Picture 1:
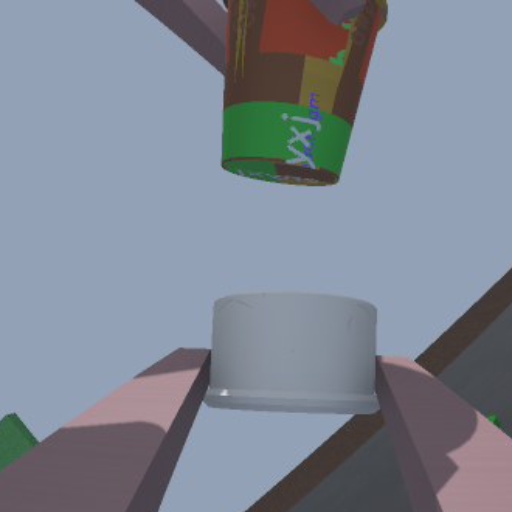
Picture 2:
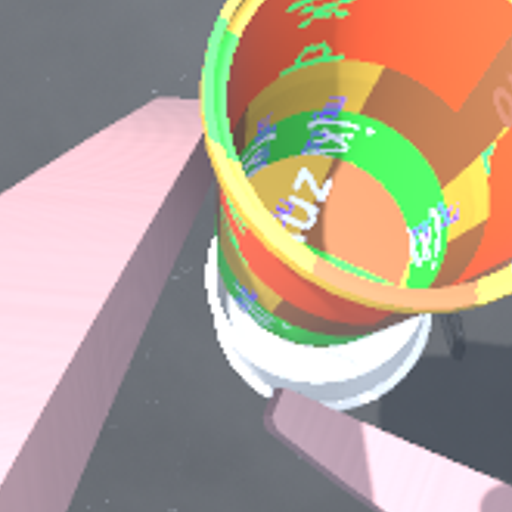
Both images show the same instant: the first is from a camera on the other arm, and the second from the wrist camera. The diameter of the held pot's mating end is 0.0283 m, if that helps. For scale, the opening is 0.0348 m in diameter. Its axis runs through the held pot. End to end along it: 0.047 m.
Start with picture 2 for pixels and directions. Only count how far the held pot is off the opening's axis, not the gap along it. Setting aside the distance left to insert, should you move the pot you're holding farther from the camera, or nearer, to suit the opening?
Farther

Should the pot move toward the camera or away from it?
away

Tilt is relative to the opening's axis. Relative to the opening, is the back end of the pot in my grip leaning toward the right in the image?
Yes

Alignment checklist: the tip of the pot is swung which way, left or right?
left
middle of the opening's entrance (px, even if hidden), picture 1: [295, 306]
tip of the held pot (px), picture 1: [279, 173]
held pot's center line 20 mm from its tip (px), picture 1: [291, 96]
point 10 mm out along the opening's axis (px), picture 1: [296, 264]
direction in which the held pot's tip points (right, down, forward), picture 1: [-0.13, 0.97, 0.18]
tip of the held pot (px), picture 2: [317, 246]
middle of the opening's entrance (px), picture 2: [318, 270]
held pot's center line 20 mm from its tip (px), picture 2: [351, 196]
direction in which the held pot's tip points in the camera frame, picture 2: [-0.28, 0.36, 0.89]
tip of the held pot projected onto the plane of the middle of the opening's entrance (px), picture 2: [324, 303]
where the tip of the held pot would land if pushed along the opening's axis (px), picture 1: [274, 303]
